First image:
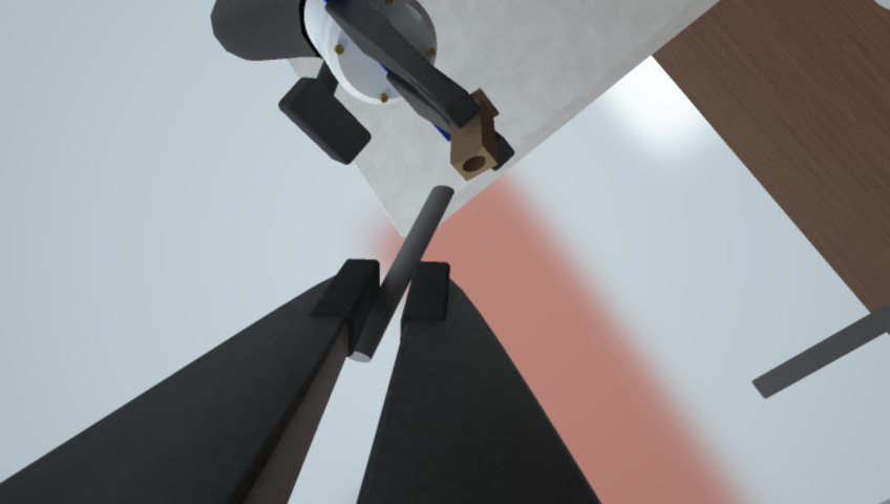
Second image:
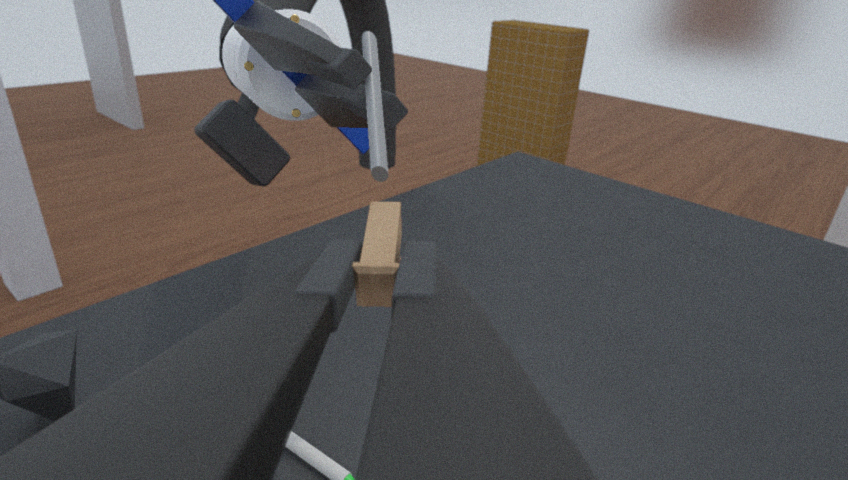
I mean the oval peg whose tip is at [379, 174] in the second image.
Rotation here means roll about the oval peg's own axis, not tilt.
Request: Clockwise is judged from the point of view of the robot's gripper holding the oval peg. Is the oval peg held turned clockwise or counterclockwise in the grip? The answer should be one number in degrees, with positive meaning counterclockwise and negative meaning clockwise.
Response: 27

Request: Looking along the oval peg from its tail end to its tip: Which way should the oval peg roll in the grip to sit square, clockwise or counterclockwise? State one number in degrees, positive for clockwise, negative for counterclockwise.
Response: 27
